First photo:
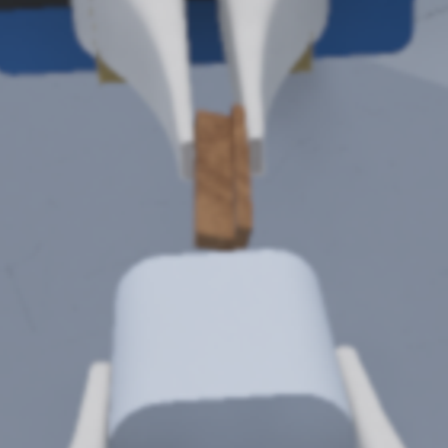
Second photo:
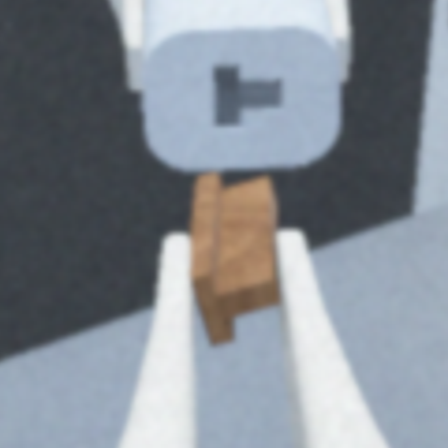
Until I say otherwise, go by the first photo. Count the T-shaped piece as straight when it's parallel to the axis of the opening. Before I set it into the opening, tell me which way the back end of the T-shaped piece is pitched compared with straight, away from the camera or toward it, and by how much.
Toward the camera by 12°
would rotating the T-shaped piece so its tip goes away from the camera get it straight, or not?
no
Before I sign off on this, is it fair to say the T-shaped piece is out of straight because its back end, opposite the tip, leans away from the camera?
No
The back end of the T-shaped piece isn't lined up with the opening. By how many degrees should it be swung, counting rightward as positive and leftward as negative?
-3°
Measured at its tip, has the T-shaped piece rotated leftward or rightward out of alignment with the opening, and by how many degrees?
Leftward, 3°
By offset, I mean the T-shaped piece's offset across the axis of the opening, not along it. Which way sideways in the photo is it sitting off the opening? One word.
right
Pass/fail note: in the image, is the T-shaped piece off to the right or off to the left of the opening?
Off to the right
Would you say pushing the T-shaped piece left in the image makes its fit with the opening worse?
No
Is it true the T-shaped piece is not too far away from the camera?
No
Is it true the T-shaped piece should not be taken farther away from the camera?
Yes
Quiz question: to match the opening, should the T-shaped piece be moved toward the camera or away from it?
Toward it
